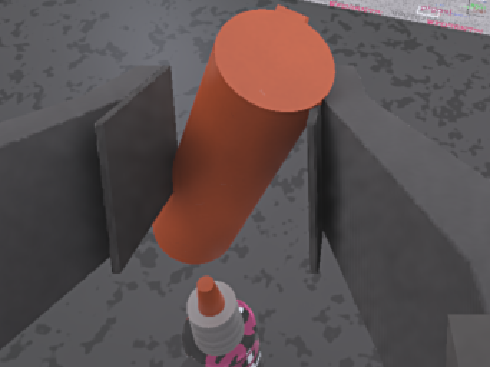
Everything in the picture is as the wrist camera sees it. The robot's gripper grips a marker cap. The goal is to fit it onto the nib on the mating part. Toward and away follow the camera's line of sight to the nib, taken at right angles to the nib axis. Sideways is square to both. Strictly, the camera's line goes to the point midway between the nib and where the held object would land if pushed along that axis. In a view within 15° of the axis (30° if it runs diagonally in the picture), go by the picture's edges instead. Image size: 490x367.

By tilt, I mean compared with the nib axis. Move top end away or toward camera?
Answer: away
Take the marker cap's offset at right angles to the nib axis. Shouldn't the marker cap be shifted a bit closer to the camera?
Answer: Yes
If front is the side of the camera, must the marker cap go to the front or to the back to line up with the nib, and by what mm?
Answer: To the front, 3 mm.
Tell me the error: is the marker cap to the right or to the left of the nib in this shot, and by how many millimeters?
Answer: To the right, 1 millimeter
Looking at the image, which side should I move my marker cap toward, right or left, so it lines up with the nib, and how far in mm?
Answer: Left, 1 mm
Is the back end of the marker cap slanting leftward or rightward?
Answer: It slants rightward.
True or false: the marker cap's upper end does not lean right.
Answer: false
